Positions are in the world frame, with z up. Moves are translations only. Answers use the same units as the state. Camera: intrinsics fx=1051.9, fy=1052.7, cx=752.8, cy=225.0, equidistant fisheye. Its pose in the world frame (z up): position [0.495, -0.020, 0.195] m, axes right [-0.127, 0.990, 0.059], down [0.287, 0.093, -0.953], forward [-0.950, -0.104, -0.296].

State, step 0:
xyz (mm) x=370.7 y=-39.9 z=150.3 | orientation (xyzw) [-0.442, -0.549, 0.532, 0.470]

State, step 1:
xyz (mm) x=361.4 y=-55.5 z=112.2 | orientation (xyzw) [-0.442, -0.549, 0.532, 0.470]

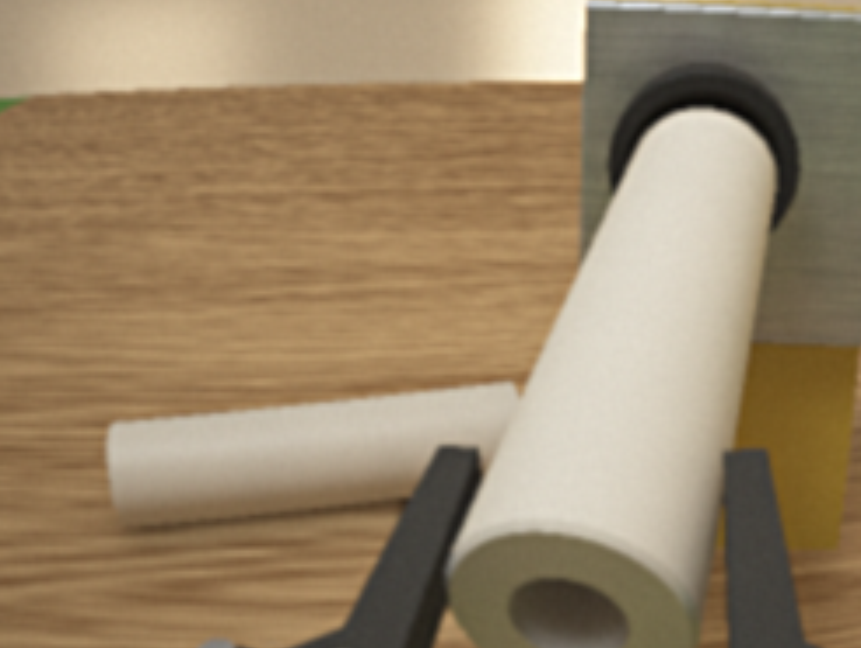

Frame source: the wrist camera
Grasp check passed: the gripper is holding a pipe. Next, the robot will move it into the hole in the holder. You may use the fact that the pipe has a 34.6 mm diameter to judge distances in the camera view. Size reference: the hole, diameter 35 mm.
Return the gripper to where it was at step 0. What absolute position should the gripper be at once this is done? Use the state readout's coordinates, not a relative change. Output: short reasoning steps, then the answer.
Now at x=361.4 y=-55.5 z=112.2
Move by x=9.3 y=15.6 z=38.1
x: 361.4 + 9.3 = 370.7
y: -55.5 + 15.6 = -39.9
z: 112.2 + 38.1 = 150.3
=> x=370.7 y=-39.9 z=150.3

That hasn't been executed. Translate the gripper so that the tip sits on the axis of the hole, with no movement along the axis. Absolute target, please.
x=361.4 y=-55.5 z=112.2

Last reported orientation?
[-0.442, -0.549, 0.532, 0.470]
